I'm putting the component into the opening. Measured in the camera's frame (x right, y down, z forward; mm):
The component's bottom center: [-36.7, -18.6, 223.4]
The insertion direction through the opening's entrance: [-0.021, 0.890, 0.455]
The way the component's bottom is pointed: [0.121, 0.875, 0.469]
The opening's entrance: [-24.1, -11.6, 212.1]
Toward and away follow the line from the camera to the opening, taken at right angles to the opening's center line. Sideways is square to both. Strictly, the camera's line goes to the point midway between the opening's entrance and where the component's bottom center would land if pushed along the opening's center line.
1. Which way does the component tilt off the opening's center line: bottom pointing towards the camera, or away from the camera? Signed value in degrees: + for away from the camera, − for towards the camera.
0
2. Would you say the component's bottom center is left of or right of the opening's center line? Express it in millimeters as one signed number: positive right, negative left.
-10.6
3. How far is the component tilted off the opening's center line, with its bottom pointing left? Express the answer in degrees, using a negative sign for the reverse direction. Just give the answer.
-8
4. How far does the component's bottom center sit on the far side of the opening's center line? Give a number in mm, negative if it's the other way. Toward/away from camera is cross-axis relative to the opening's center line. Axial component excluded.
14.9
